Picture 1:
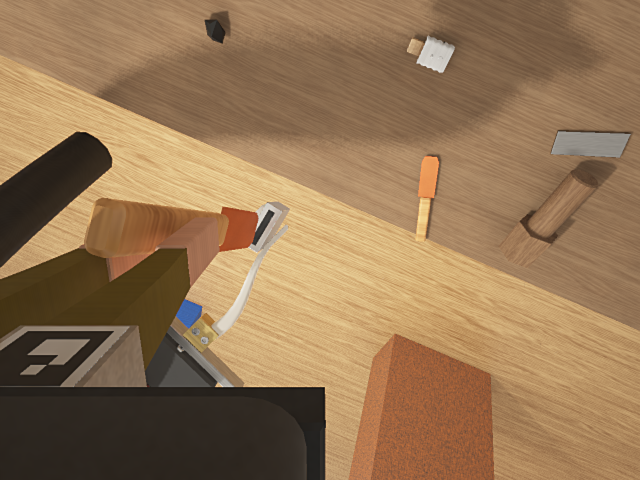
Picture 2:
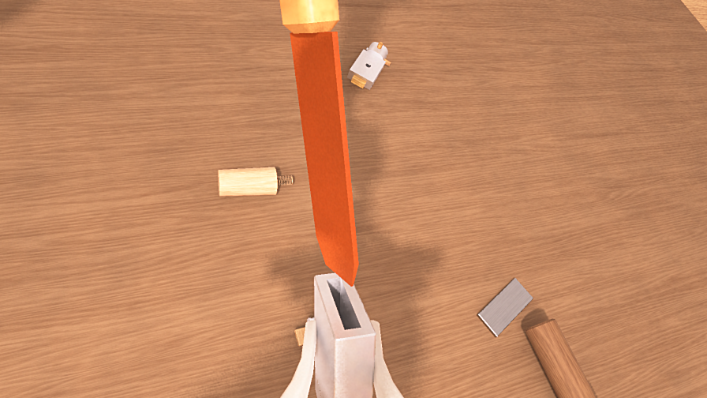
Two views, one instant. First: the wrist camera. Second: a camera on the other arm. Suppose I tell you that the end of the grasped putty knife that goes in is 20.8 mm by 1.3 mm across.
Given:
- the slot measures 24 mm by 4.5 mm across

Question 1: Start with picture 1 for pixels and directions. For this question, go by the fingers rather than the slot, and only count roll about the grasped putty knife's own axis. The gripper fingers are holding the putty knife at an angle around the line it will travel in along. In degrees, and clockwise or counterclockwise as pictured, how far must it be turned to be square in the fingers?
15.0 degrees, counterclockwise
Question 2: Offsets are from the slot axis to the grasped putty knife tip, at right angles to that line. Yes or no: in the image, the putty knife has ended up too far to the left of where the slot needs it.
Yes
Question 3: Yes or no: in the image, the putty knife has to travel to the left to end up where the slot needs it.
No
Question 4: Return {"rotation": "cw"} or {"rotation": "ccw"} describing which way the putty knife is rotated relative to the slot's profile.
{"rotation": "ccw"}
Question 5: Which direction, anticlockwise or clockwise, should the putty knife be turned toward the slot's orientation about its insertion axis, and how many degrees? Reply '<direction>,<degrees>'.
clockwise,16.7
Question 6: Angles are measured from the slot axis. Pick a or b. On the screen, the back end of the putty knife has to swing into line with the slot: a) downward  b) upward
a
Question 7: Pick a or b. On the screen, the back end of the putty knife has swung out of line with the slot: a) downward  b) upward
b
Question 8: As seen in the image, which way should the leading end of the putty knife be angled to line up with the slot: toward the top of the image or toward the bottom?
top
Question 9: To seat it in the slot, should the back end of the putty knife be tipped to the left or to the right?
right
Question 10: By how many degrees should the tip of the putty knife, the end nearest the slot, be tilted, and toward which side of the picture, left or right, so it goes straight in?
3.9° to the left
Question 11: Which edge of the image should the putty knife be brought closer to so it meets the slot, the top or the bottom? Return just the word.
top
